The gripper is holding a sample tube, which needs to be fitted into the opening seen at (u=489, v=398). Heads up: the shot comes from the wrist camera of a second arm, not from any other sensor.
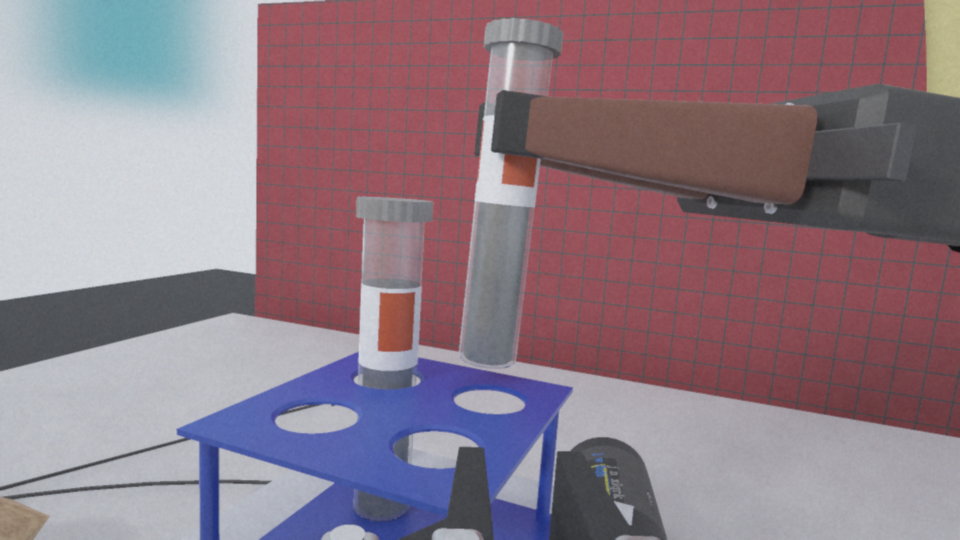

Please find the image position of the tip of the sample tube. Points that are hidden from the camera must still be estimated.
(486, 360)
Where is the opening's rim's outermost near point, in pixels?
(488, 412)
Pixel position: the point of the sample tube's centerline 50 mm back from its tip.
(503, 218)
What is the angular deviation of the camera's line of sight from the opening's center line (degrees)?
69 degrees
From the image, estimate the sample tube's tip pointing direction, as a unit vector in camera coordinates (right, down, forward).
[-0.11, 0.98, 0.14]
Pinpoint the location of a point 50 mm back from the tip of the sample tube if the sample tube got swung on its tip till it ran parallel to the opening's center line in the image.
(497, 218)
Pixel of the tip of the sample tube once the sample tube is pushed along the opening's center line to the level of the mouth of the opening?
(485, 380)
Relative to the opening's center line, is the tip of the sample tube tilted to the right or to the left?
Left
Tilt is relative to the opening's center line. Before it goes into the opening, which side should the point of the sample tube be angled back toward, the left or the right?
It should be angled back toward the right.
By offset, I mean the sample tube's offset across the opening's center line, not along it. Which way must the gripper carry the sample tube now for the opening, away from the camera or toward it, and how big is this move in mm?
Toward the camera, 16.3 mm.
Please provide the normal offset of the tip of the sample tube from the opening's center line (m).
0.0164 m
